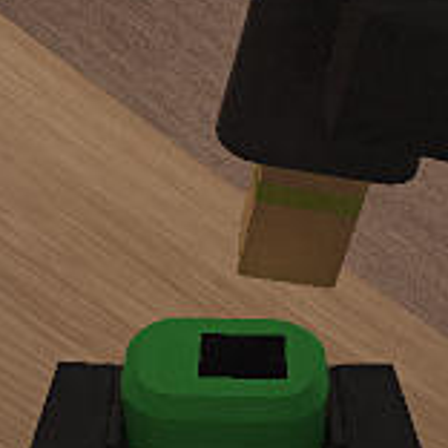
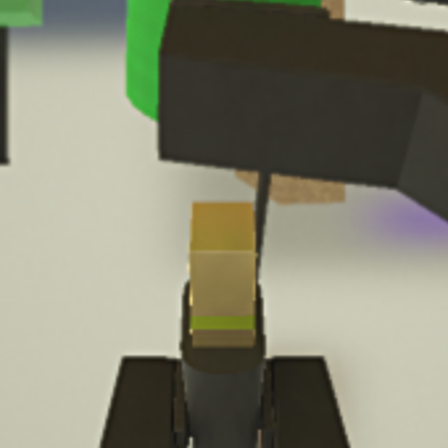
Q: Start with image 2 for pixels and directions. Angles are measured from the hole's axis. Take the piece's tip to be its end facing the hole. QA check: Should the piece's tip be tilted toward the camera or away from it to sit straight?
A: The tip should be tilted 9° toward the camera.
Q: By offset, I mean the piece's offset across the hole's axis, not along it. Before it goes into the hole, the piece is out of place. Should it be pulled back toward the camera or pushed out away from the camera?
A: Pushed out
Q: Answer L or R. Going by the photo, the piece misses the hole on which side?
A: R
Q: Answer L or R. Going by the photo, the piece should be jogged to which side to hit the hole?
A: L
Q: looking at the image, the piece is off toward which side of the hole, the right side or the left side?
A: the right side
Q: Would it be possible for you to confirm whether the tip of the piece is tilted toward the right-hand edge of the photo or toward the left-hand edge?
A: It is tilted toward the left-hand edge.
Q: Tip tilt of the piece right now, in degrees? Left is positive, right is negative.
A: +6°
